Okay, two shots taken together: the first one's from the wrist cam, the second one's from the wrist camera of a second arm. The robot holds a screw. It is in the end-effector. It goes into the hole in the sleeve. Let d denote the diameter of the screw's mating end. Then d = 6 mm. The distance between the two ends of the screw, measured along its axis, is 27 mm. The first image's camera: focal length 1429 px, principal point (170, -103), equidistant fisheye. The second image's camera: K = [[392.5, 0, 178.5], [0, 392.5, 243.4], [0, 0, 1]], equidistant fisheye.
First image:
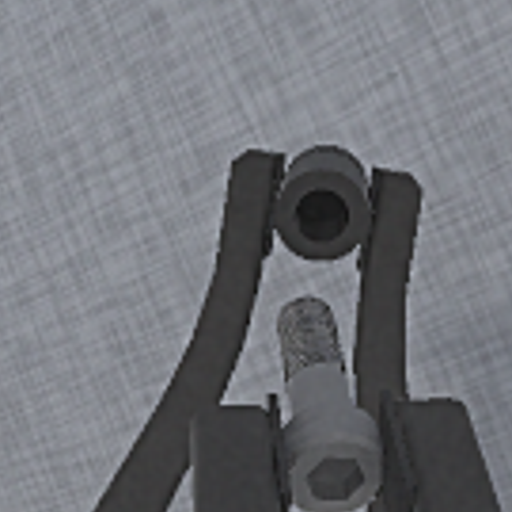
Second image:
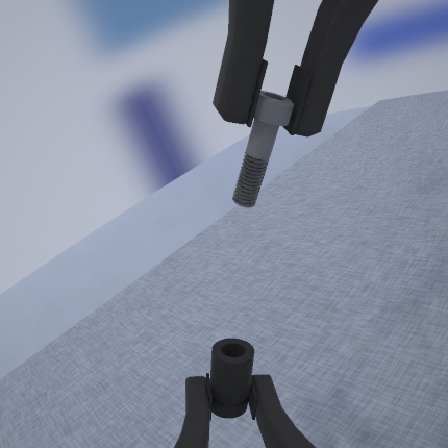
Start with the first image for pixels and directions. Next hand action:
Swing the screw's back end 8.0 degrees left and 16.2 degrees up in the image, pivoting on its tip. Move the screw 0.5 mm right and 2.0 mm up in the image. Then slide it straight in.
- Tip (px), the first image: (305, 319)
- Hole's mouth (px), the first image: (321, 216)
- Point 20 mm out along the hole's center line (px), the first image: (317, 248)
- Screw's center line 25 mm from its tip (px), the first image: (333, 466)
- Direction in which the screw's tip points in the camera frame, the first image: [-0.02, -0.25, 0.97]
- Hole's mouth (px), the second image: (233, 350)
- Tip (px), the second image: (243, 201)
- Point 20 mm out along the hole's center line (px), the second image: (238, 290)
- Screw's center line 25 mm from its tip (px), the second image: (271, 104)
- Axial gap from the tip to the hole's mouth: 45.0 mm
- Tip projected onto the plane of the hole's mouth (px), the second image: (233, 354)
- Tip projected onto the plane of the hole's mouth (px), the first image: (317, 230)
